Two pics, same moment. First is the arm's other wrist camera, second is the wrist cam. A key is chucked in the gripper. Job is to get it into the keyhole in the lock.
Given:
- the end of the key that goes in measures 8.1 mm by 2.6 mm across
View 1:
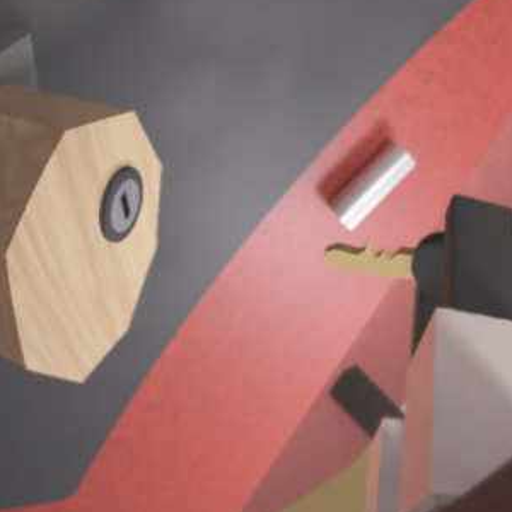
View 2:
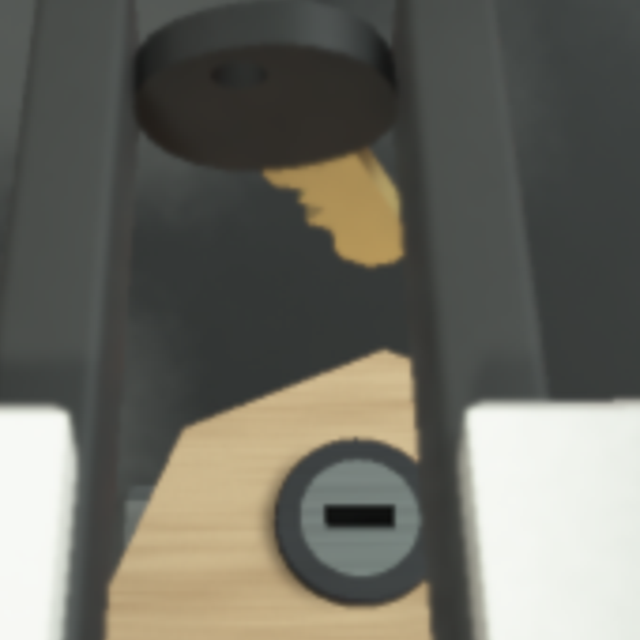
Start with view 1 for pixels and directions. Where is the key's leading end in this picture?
[326, 253]
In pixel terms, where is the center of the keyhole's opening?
[125, 205]
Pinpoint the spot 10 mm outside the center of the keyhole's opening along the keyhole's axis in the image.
[155, 214]
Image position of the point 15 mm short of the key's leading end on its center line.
[383, 260]
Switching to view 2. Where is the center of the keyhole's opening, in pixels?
[359, 516]
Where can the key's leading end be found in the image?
[379, 250]
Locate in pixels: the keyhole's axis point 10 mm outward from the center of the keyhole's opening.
[363, 482]
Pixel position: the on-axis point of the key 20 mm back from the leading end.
[313, 158]
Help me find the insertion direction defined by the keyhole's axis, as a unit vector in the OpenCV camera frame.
[-0.01, 0.63, 0.77]
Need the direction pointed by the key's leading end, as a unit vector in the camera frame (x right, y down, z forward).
[0.32, 0.49, 0.81]
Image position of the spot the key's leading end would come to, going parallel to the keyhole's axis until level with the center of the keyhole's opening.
[354, 495]
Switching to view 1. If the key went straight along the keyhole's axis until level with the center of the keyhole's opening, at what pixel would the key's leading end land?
[130, 198]
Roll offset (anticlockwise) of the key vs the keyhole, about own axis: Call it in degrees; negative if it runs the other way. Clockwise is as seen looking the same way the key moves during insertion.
0
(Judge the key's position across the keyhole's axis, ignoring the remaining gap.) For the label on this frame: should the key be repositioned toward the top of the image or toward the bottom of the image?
Bottom
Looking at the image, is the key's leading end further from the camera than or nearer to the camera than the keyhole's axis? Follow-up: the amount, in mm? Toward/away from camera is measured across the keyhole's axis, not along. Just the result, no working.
1.4 mm further
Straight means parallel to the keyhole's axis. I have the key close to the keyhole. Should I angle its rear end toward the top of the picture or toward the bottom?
Bottom
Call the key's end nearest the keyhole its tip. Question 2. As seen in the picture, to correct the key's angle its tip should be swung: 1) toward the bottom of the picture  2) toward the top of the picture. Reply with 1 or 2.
2
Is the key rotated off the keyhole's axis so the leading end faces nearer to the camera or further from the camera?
Further
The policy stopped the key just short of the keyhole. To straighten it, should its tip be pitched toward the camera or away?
Its tip should be pitched toward the camera.
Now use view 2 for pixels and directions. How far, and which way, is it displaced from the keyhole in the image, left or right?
0.8 mm left
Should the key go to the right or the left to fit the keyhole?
It should go to the right.
